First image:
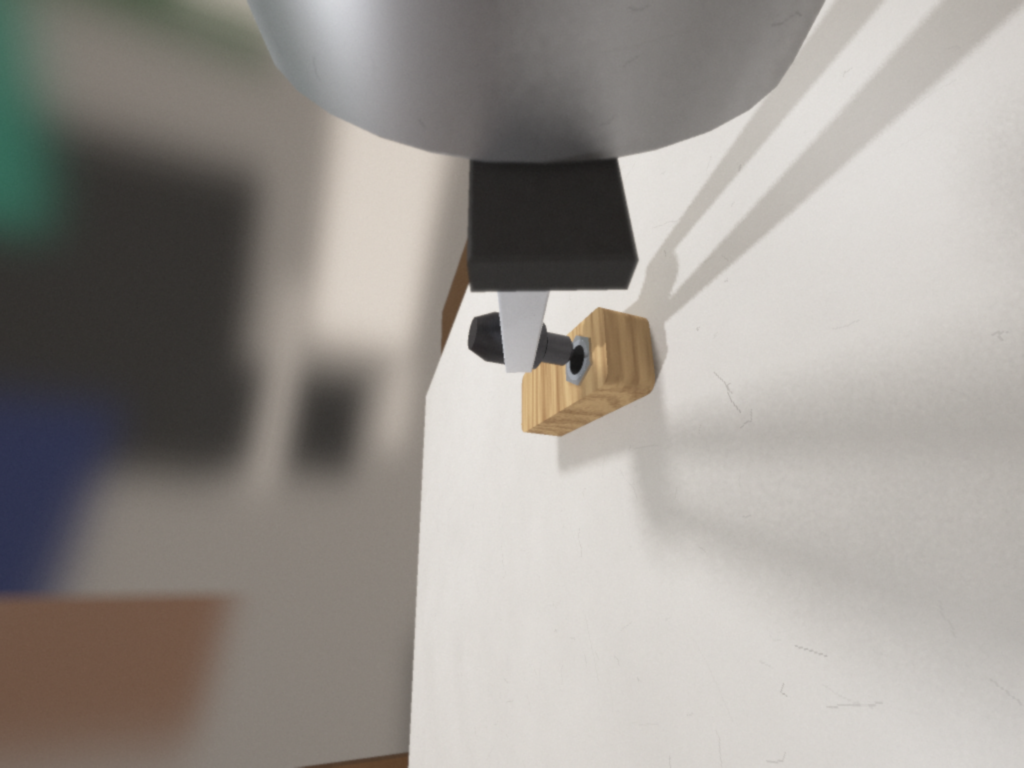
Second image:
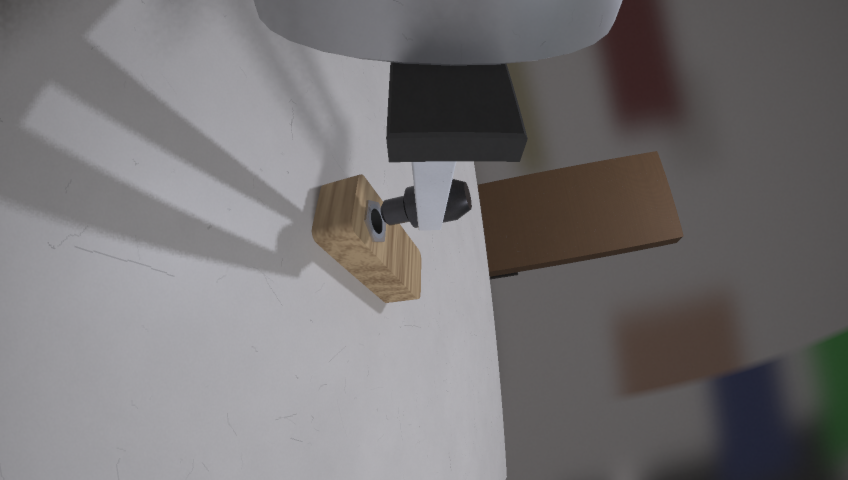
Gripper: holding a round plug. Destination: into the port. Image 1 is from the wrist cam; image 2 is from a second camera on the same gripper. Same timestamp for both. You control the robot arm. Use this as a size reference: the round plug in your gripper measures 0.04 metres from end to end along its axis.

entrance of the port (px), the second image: [376, 221]
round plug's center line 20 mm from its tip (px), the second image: [424, 204]
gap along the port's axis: 6.6 mm
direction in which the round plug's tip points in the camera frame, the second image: [-0.94, 0.17, 0.30]
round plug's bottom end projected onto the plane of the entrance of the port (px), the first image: [582, 354]
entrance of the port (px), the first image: [576, 359]
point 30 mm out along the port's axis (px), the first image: [509, 347]
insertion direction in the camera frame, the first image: [0.93, 0.15, 0.33]
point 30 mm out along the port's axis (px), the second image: [435, 208]
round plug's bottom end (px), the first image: [568, 351]
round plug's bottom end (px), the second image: [384, 213]
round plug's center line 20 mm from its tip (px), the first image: [522, 342]
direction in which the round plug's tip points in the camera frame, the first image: [0.93, 0.15, 0.33]
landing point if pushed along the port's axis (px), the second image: [372, 216]
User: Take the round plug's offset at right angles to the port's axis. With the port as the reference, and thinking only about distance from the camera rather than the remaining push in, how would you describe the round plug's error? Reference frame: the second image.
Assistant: Closer to the camera than the target
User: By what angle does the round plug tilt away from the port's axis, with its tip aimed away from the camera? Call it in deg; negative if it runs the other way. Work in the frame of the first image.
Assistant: 0
